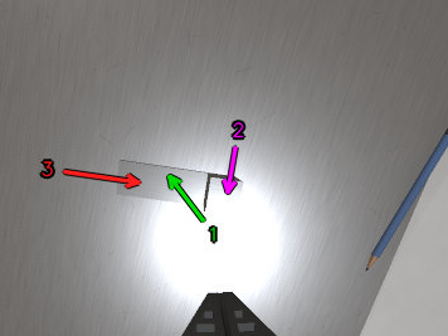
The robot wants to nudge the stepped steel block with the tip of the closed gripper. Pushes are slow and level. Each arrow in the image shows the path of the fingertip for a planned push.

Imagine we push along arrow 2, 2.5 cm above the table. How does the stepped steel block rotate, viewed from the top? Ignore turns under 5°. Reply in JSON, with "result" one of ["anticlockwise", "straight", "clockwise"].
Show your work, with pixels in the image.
The push goes from [235, 147] to [227, 191].
In the image, it goes mostly down.
The center of mass is at [198, 190].
The push's line passes right of the center of mass.
Pushing down, right of the center of mass, turns it clockwise.
Answer: {"result": "clockwise"}
